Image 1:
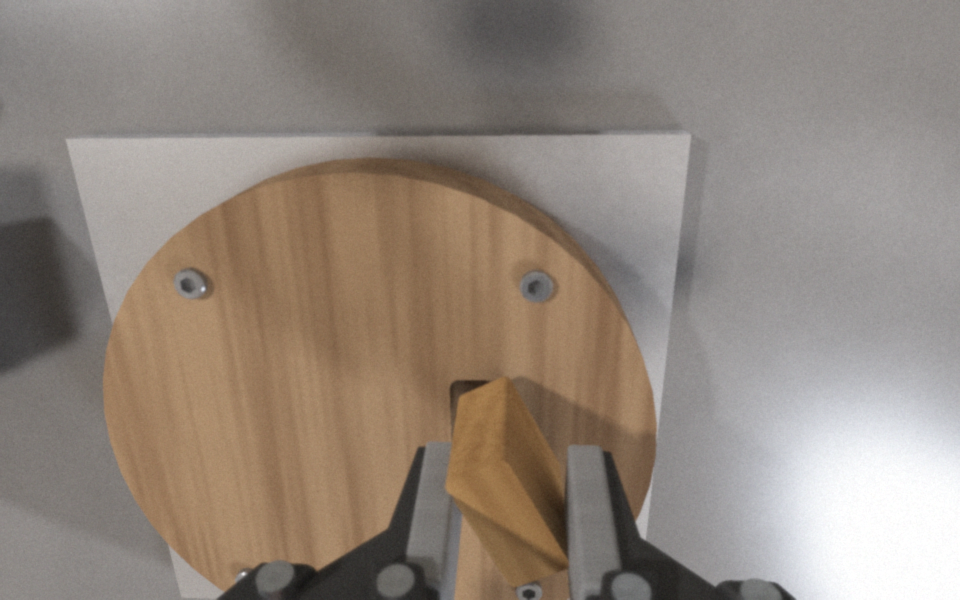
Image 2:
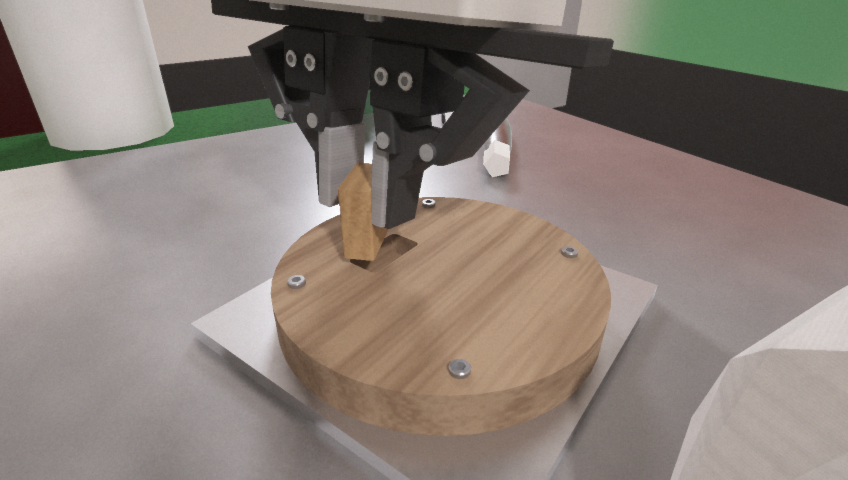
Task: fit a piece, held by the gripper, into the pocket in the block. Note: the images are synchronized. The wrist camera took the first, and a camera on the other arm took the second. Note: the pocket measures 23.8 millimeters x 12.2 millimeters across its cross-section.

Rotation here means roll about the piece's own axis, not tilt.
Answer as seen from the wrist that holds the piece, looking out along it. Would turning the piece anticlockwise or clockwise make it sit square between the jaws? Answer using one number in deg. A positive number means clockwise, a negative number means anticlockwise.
+27.5
